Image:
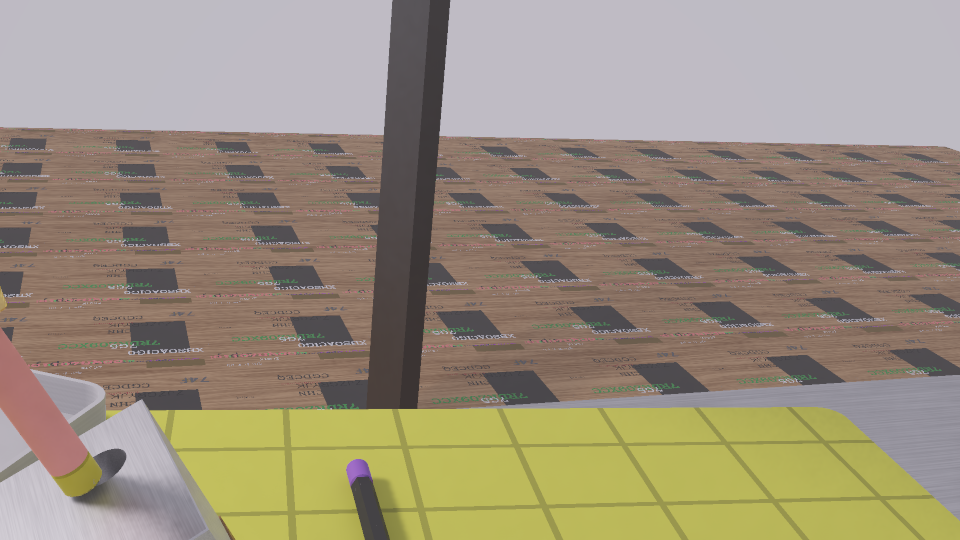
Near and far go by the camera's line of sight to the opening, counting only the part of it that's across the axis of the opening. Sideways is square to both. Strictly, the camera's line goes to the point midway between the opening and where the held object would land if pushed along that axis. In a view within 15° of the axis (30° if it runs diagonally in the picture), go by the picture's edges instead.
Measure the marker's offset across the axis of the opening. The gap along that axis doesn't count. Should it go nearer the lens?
No

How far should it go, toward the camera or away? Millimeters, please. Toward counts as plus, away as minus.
-4.5 mm

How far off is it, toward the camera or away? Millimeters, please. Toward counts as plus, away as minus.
+4.5 mm

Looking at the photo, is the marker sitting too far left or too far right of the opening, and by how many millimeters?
Too far left, 6.0 mm
